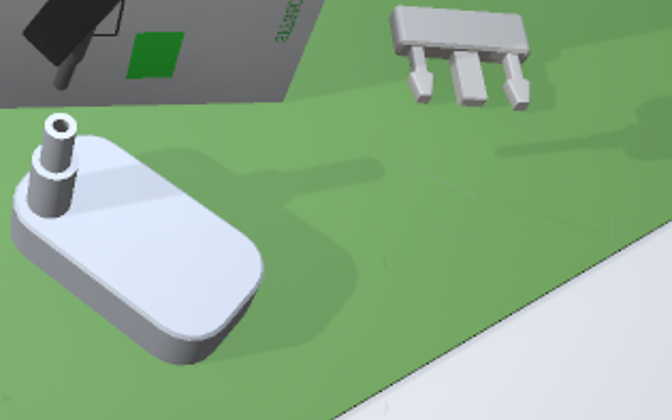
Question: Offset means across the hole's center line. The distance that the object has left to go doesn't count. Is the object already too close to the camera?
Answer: Yes

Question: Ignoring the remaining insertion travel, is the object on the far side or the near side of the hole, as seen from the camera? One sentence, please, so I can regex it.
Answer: It is on the near side.

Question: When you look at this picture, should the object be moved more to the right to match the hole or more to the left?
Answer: right

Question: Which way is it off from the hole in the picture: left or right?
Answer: Left

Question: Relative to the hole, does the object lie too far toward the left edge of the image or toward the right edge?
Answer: It lies too far toward the left edge.

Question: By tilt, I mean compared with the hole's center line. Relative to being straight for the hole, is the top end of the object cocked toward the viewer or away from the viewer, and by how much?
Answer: Toward the viewer, 8°

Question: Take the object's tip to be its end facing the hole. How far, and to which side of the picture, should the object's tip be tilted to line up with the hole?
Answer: 6° to the right

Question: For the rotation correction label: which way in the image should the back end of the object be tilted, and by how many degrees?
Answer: Left, 6°
